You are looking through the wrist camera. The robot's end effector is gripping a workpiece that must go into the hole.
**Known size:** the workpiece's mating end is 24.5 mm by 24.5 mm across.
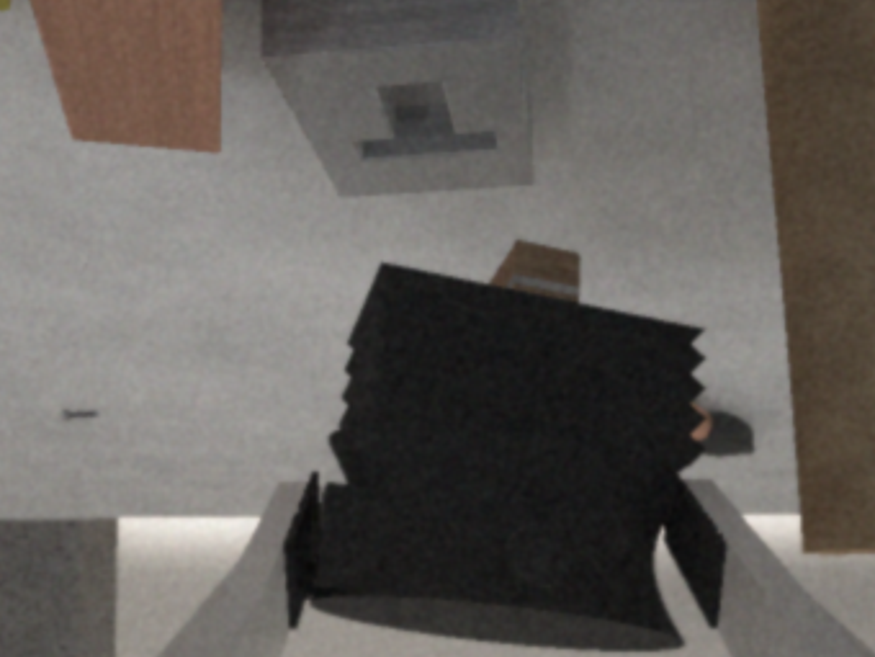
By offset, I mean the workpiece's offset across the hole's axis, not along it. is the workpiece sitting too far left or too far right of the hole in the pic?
too far right
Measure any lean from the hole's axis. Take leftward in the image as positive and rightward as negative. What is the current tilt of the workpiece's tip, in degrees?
-4°
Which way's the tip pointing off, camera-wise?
Away from the camera.
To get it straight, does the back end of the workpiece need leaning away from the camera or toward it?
Away from the camera
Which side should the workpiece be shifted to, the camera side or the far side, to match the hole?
The far side, 4 mm.
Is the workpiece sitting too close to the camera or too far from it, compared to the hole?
Too close
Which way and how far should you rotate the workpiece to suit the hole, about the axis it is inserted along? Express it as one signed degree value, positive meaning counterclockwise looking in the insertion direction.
+23°
